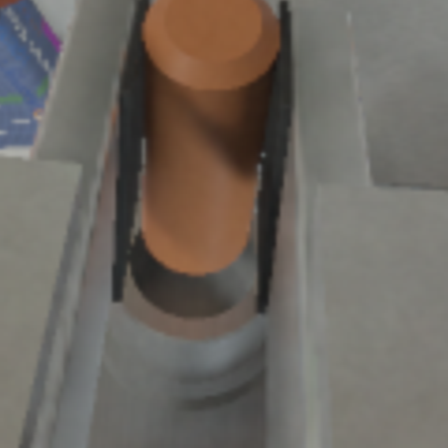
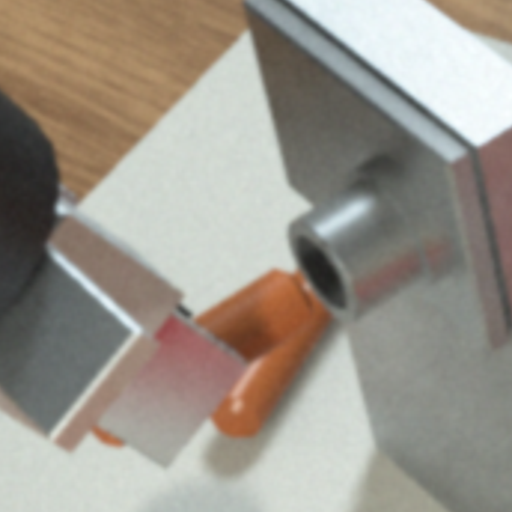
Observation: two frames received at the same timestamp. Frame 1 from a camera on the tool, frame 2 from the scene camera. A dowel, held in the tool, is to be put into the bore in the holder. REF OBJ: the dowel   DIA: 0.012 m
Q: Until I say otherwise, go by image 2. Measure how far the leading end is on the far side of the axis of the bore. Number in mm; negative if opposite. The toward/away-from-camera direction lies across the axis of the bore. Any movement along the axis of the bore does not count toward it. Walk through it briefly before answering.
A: Image 2: leading end at (299, 293), bore at (321, 272)
Image 1: leading end at (195, 232), bore at (193, 260)
Let g be the gap along the axis, d the offset away from image 2's camera, and s the offset downward in image 2
s ≈ 0.9 mm
In image 2 it looks 5.1 mm out along the axis: 0.95 g + 0.32 d = 5.1
In image 1 it looks 0.0 mm across the axis (right is positive): 0.7 d - 0.71 s = 0.0
Solving: g = 5.1 mm, d = 0.9 mm
So: +0.9
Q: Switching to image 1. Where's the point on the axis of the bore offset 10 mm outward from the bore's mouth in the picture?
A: (196, 223)
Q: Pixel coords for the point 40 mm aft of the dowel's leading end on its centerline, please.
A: (211, 35)
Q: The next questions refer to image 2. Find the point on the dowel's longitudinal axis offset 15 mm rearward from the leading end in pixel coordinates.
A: (227, 338)
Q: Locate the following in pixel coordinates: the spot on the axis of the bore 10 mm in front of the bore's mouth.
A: (274, 302)
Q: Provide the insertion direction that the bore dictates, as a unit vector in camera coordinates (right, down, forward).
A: [0.75, -0.47, 0.46]
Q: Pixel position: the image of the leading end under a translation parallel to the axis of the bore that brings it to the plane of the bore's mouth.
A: (322, 277)
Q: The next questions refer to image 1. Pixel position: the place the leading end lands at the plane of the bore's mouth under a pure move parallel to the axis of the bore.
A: (193, 250)
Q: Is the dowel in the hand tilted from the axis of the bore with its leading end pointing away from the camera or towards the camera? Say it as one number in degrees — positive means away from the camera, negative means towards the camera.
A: 0
